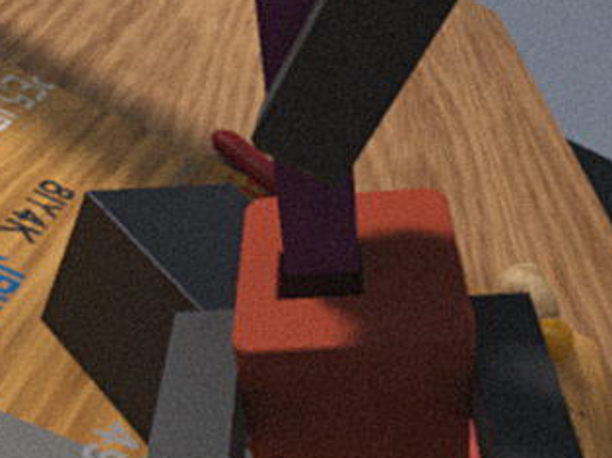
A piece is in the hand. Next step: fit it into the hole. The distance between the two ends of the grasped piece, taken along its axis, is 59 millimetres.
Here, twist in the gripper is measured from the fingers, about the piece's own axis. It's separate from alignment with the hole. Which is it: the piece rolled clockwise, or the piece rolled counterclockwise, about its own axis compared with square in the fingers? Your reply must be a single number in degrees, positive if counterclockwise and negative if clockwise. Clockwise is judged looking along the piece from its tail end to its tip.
4
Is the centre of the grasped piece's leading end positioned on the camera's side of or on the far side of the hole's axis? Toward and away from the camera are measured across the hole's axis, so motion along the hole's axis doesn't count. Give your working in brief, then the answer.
Tip at (322, 255), hole at (319, 271)
Gap along the axis ≈ 0.1 mm
Pushed straight in, it lands at (322, 256)
Its miss has a component of 15.1 px away from the camera
Scale that way ≈ 3.25 px/mm
Offset = 15.1 / 3.25 = 4.6 mm
Answer: Far side
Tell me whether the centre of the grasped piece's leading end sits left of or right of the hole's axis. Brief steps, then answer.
Tip at (322, 255), hole at (319, 271)
Gap along the axis ≈ 0.1 mm
Pushed straight in, it lands at (322, 256)
Its miss has a component of 4.7 px right
Scale that way ≈ 5.74 px/mm
Offset = 4.7 / 5.74 = 0.8 mm
Answer: Right
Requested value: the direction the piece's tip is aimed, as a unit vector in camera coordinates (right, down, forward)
[0.06, 0.79, 0.61]
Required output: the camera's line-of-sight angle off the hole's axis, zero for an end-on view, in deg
55
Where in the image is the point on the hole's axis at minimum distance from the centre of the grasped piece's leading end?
(319, 271)
